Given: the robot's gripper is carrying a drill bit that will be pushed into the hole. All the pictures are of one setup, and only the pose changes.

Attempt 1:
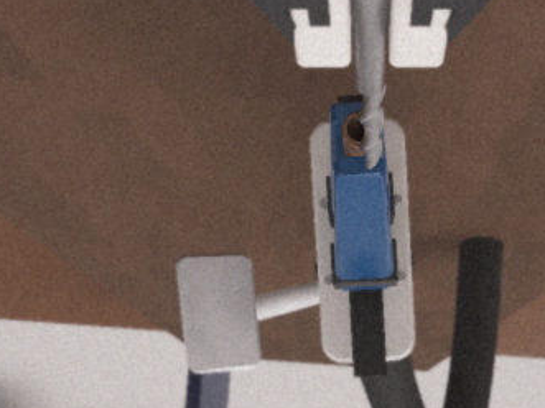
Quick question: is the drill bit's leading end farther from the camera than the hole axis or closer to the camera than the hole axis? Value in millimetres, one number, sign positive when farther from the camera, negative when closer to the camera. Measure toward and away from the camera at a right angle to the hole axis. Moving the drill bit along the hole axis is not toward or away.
-7.2
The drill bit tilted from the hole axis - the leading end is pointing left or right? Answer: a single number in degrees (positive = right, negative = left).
0
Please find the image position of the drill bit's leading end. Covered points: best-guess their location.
[370, 156]

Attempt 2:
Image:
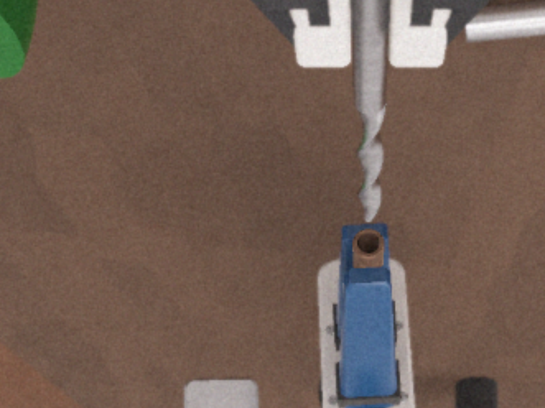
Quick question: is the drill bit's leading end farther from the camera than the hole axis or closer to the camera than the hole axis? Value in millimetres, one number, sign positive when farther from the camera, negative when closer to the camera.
0.0
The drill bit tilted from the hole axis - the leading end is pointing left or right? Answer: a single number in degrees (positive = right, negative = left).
0
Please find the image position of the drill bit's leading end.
[368, 211]

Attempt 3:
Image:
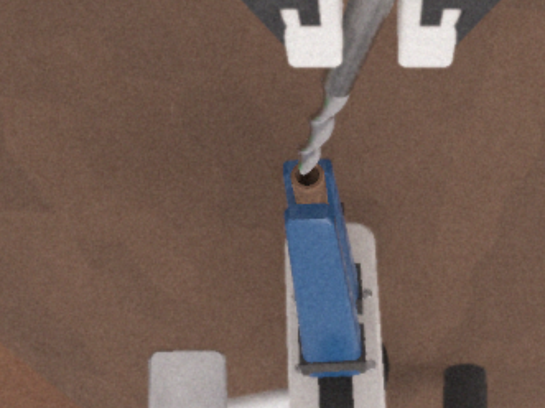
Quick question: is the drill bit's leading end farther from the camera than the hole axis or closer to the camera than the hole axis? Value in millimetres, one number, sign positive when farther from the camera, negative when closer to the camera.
-1.6
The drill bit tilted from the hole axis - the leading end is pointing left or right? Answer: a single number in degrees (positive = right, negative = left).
-13
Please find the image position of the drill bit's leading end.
[303, 162]
